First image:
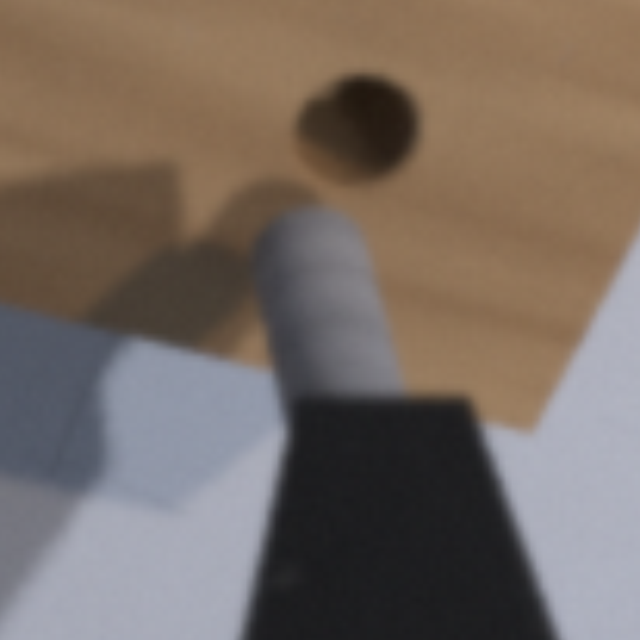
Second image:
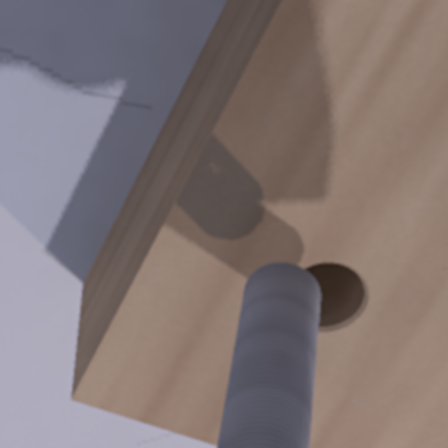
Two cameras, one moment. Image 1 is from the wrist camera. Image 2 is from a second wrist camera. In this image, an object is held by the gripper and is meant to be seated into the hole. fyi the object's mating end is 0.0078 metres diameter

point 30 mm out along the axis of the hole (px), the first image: (464, 382)

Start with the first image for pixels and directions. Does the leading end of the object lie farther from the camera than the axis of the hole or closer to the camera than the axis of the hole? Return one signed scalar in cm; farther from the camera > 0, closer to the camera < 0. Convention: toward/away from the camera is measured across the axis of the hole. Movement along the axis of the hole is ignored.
0.36

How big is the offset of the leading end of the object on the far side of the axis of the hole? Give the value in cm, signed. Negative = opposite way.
0.36
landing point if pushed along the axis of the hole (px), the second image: (278, 262)

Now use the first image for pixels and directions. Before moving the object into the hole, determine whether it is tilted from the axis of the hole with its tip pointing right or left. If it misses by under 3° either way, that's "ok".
right

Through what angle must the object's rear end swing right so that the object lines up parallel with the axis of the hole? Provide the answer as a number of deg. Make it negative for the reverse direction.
4
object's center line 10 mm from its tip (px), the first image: (329, 345)
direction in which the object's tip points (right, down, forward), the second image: [0.07, -0.40, 0.91]

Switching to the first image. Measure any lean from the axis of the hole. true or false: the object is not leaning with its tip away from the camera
true
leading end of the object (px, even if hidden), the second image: (282, 290)
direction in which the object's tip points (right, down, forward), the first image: [-0.14, -0.57, 0.81]
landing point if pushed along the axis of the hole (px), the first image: (292, 208)
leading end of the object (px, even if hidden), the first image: (305, 245)
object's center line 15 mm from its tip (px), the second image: (271, 382)
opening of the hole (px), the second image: (325, 297)
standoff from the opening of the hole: 0.50 cm
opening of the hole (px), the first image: (356, 134)

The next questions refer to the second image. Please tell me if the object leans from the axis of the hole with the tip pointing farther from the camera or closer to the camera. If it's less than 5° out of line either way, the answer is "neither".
neither
